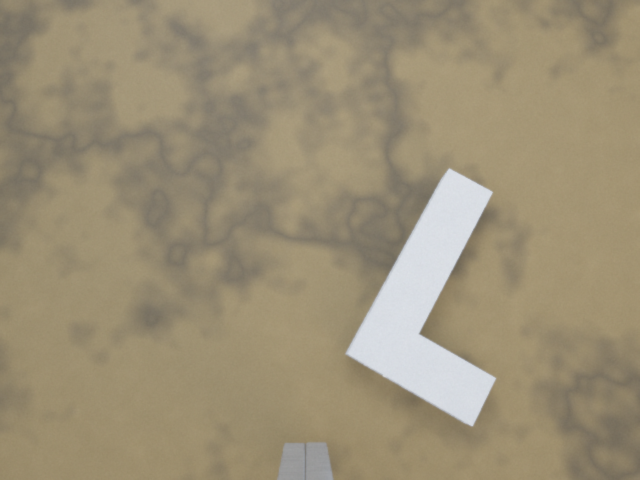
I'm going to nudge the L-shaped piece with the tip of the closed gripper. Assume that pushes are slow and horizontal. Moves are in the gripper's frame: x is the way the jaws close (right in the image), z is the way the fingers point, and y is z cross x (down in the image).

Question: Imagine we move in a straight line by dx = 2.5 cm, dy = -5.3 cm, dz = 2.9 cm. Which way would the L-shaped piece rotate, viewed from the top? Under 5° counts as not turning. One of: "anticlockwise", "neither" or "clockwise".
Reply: clockwise
